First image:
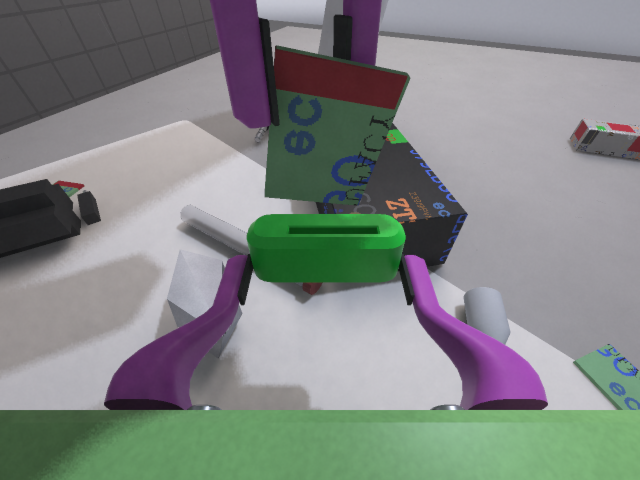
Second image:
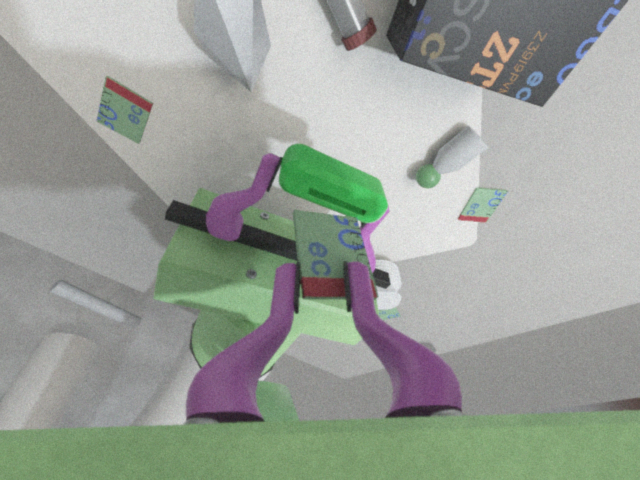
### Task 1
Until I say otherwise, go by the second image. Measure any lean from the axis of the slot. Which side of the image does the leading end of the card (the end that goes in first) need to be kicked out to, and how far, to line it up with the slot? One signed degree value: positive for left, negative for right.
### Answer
-7°

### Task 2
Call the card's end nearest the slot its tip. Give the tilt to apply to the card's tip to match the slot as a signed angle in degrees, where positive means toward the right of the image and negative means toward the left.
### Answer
+7°

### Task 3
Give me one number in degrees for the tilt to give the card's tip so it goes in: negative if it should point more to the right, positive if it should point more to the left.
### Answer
-7°

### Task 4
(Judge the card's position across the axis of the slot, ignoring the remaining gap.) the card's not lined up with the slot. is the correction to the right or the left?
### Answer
to the right

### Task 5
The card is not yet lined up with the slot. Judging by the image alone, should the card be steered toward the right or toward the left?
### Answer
Toward the right

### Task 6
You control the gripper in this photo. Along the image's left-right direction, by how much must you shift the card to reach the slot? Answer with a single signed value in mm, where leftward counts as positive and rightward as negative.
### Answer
-4.8 mm

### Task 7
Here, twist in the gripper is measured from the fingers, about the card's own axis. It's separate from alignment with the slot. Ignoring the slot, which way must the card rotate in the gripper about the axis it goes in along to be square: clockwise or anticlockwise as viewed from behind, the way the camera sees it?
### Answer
anticlockwise

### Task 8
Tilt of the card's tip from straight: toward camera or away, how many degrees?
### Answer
Toward, 13°

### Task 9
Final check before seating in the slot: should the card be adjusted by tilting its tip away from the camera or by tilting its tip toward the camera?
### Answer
It should be adjusted by tilting its tip 13° away from the camera.

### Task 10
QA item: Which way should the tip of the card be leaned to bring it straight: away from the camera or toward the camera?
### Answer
The tip should be leaned 13° away from the camera.

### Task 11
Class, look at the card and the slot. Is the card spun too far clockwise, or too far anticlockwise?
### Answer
anticlockwise

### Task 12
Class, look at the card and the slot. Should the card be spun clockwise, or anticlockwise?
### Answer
clockwise

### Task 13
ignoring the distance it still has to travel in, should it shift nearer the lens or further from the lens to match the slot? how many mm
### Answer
further from the lens, 2.5 mm

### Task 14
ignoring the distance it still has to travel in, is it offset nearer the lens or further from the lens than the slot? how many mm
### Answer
nearer the lens, 2.5 mm

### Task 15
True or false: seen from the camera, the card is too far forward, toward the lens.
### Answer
True
